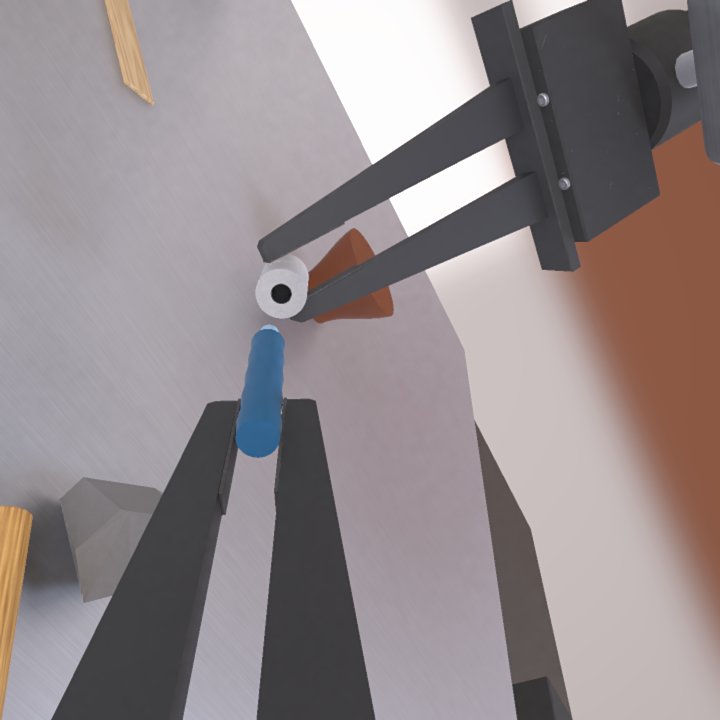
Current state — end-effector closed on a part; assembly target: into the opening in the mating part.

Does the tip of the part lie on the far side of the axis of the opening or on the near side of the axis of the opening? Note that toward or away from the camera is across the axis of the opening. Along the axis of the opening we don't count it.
Far side
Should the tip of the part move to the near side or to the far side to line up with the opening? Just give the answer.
Near side
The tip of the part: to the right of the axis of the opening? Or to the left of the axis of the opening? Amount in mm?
Left, 0.7 mm
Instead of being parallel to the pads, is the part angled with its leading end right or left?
Left
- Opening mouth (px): [281, 293]
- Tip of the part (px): [269, 333]
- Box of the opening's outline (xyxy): [271, 284, 291, 303]
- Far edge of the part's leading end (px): [267, 341]
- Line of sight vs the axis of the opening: 15.5°
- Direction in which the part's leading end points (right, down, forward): [-0.10, -0.36, 0.93]
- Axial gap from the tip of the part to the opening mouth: 15.8 mm
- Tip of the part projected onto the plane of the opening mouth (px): [273, 317]
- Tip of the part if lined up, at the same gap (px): [277, 308]
